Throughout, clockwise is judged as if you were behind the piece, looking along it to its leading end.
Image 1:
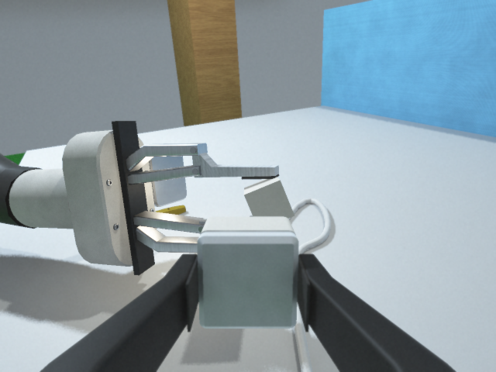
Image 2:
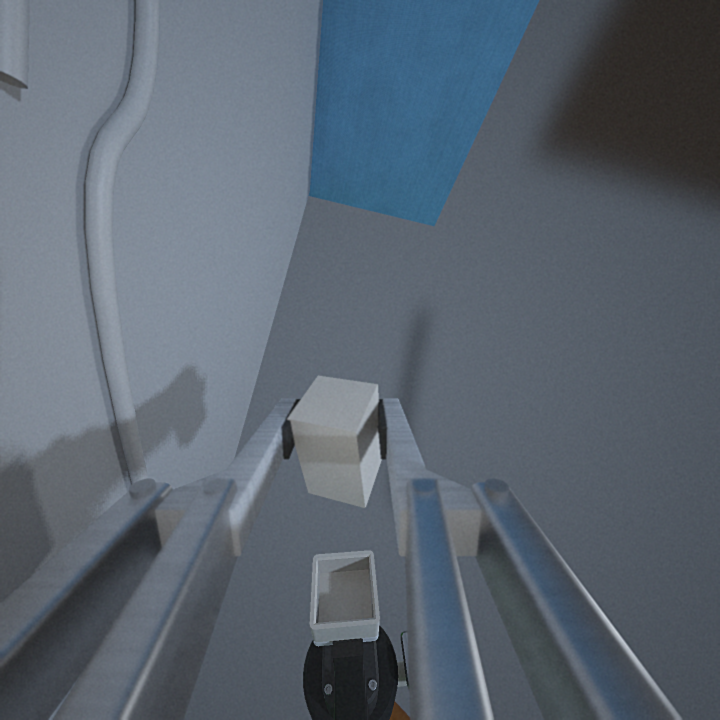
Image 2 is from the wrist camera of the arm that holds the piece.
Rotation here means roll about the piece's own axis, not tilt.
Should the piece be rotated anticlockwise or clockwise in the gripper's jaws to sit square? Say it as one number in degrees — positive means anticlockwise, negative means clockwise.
18.1
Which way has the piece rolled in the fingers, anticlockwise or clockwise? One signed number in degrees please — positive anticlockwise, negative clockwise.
-18.1
